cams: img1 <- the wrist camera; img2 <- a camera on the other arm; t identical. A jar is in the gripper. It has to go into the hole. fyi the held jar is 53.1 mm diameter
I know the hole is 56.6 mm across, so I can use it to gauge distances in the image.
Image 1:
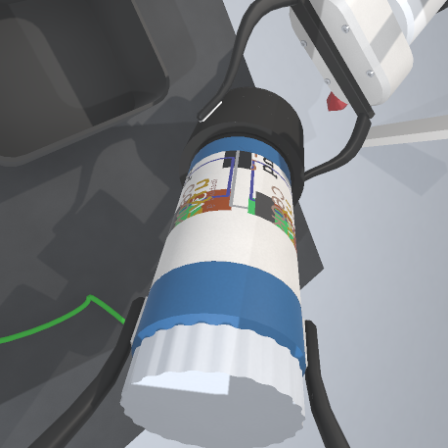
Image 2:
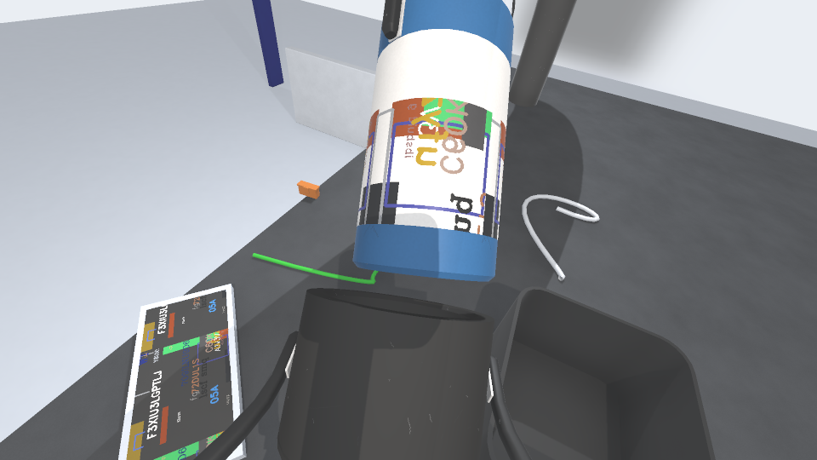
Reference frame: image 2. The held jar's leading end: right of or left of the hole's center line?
right
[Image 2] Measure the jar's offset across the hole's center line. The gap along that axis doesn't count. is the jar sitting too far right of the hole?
yes
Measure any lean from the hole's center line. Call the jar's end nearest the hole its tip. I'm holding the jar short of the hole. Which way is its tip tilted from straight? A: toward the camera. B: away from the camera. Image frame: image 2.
B
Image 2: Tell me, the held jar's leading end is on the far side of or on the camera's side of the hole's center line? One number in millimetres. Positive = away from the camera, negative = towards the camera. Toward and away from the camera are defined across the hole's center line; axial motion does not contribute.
-6
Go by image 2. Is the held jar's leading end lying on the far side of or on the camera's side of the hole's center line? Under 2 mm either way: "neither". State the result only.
camera's side
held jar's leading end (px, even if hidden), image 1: [239, 179]
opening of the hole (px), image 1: [240, 179]
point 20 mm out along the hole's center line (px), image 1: [235, 201]
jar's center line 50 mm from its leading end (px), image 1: [231, 250]
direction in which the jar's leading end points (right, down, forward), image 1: [0.07, -0.59, 0.80]
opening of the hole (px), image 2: [400, 302]
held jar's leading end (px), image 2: [422, 273]
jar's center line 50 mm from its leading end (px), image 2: [435, 146]
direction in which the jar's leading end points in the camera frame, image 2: [-0.10, 0.99, -0.10]
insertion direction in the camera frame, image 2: [-0.15, 0.98, -0.15]
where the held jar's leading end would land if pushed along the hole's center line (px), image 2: [417, 306]
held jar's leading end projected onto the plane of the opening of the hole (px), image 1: [242, 166]
